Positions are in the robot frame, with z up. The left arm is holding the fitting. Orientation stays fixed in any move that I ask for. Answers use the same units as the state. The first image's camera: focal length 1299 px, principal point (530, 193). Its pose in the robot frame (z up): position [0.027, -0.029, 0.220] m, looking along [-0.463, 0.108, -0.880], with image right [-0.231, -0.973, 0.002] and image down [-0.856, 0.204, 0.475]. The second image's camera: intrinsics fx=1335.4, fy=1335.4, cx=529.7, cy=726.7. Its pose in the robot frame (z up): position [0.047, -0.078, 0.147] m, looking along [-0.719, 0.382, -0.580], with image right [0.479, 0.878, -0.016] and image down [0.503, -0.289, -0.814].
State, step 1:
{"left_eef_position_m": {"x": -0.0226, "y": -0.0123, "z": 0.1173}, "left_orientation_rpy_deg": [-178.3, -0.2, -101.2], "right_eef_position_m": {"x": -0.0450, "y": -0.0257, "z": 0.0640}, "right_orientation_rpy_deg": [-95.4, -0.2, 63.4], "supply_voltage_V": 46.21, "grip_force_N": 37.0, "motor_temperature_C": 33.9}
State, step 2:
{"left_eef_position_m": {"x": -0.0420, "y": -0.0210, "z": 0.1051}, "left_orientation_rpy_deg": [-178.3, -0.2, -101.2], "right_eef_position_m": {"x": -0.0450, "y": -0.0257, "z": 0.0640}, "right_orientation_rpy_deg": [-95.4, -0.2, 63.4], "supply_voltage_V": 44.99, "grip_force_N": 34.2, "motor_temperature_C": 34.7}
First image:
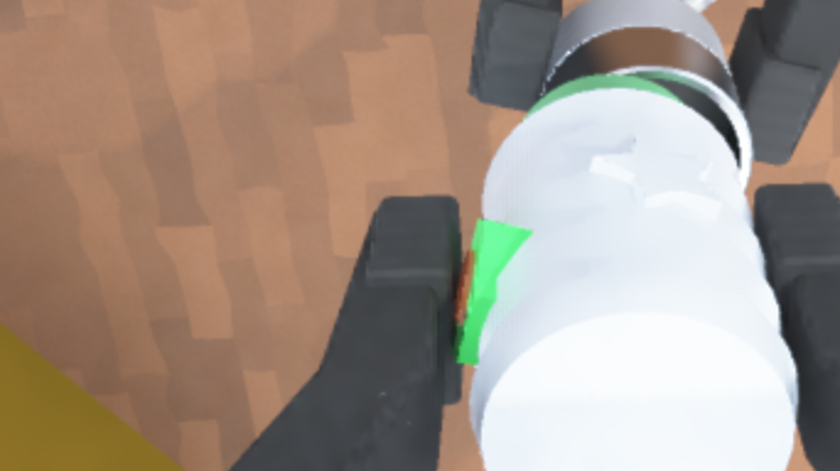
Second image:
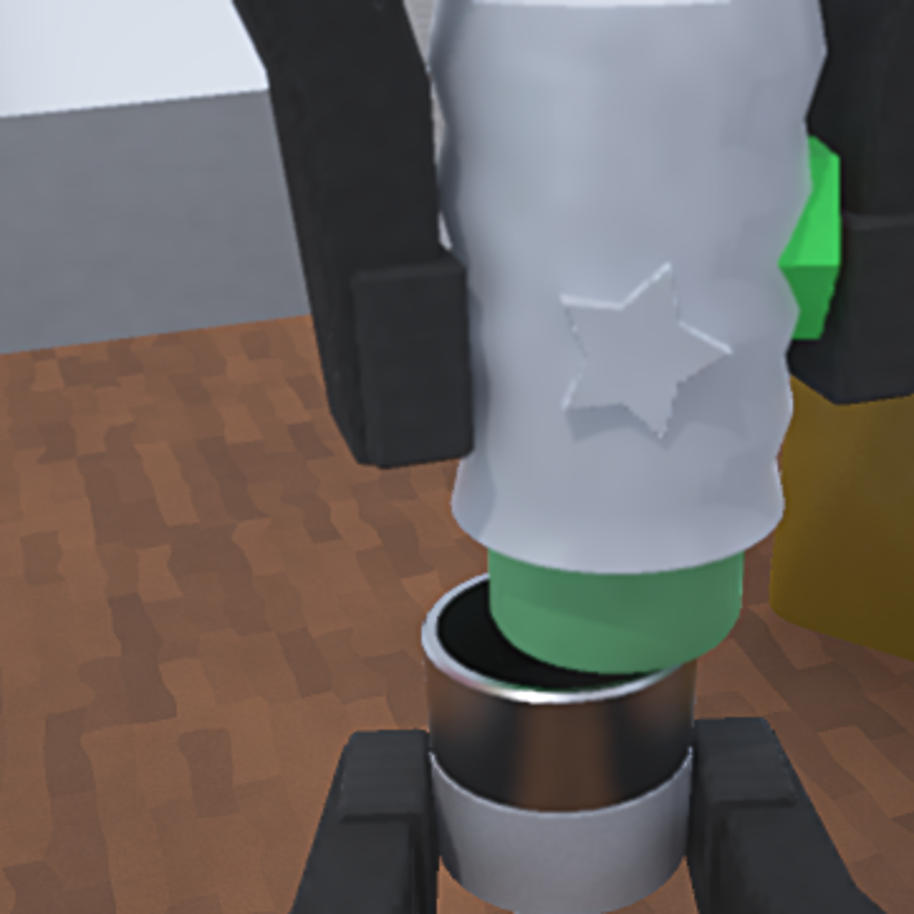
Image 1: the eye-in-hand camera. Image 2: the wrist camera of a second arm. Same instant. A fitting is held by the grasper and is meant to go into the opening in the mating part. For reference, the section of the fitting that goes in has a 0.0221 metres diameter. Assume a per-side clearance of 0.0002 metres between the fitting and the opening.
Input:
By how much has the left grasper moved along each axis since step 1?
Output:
{"x": -0.0194, "y": -0.0087, "z": -0.0122}

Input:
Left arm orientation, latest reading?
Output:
[-178.3, -0.2, -101.2]

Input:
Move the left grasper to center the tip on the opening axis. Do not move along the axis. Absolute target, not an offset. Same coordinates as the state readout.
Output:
{"x": -0.0448, "y": -0.0251, "z": 0.1051}
